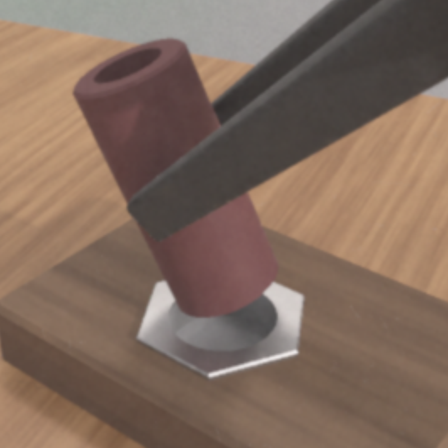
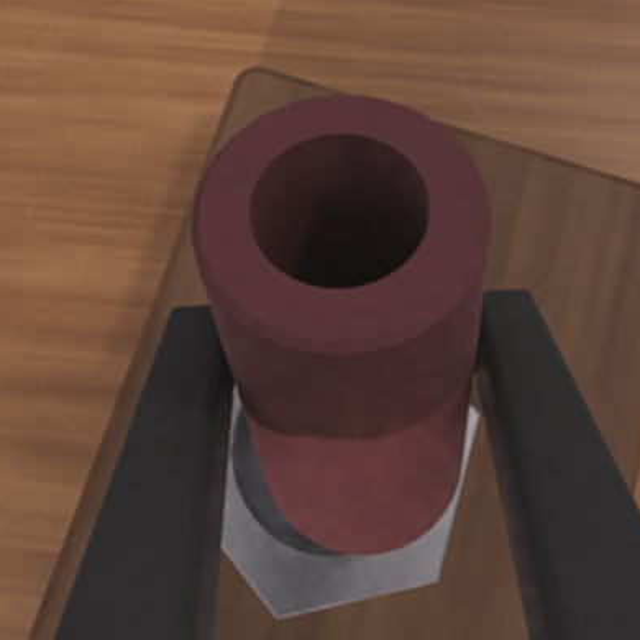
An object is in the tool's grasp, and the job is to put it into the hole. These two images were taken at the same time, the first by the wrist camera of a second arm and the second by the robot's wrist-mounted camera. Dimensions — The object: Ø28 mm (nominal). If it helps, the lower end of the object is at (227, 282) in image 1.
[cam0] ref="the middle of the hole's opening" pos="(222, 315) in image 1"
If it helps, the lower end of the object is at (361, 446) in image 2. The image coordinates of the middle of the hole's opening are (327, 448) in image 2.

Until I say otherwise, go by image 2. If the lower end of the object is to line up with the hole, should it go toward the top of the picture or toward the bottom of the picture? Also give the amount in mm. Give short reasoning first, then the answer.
Leading end at (361, 446), hole at (327, 448)
Gap along the axis ≈ 6.9 mm
Pushed straight in, it lands at (359, 445)
Its miss has a component of 3.7 px toward the top of the picture
Scale that way ≈ 7.38 px/mm
Offset = 3.7 / 7.38 = 0.5 mm
Final answer: down, 0.5 mm

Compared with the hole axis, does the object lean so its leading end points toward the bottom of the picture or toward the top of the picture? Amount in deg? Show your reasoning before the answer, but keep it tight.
Leading end at (361, 446)
50 mm back along its center line: (345, 270)
If it were straight, that would be at (385, 463)
The difference has a component of 194.9 px toward the top of the picture
At about 10.8 px/mm, that's 194.9 / 10.8 = 18.0 mm
Its back end leans asin(18.0 / 50) = 21° that way, so its leading end points toward the bottom of the picture
Final answer: down, 21°

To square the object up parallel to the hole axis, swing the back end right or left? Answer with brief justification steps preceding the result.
Leading end at (361, 446)
50 mm back along its center line: (345, 270)
If it were straight, that would be at (385, 463)
The difference has a component of 34.9 px left
At about 10.32 px/mm, that's 34.9 / 10.32 = 3.4 mm
Its back end leans asin(3.4 / 50) = 4° that way, so its leading end points right
Final answer: right
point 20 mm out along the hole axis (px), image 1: (222, 250)
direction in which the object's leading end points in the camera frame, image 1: [0.36, 0.81, 0.46]
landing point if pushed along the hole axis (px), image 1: (227, 304)

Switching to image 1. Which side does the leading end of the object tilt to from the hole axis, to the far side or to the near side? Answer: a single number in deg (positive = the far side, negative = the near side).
-4

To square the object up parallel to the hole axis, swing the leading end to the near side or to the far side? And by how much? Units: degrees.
far side, 4°
